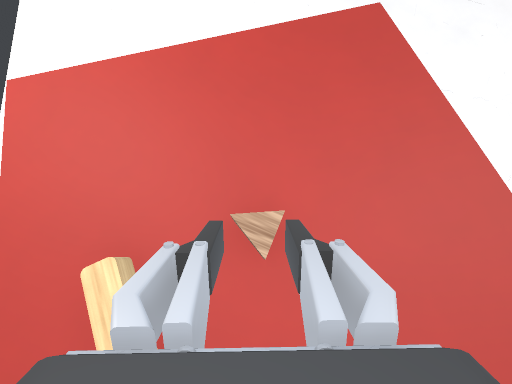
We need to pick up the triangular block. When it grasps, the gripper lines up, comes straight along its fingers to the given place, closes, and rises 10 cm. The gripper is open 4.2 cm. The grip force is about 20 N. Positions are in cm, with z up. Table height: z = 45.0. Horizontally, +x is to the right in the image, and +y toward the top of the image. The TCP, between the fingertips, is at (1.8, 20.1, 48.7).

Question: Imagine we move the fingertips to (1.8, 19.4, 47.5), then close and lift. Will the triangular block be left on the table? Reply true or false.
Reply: true

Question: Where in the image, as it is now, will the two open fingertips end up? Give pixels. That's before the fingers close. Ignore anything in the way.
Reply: (225, 247) and (283, 246)
